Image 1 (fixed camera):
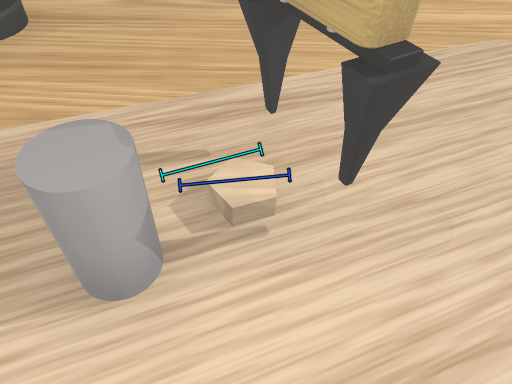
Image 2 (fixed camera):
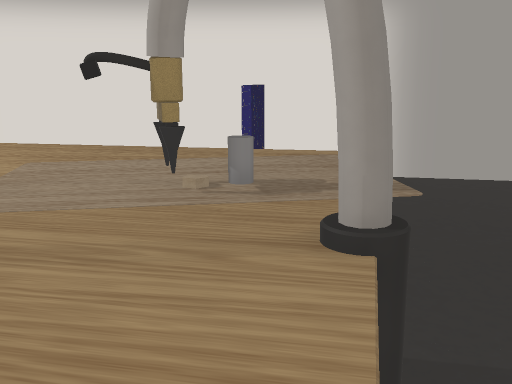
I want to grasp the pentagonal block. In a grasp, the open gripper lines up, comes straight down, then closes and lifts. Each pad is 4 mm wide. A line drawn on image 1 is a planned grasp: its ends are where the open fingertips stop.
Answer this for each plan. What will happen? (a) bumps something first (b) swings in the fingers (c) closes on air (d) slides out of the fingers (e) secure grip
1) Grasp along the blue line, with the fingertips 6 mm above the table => e
